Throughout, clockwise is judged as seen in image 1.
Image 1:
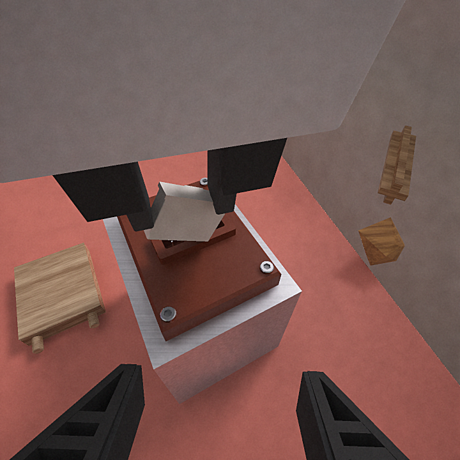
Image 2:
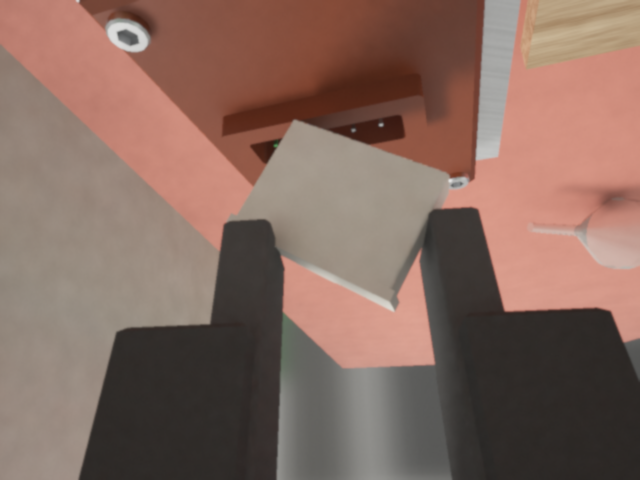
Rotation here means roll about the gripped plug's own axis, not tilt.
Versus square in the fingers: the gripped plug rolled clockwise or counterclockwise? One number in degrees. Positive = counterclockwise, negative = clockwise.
12
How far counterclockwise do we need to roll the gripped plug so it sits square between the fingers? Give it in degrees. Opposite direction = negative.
-12
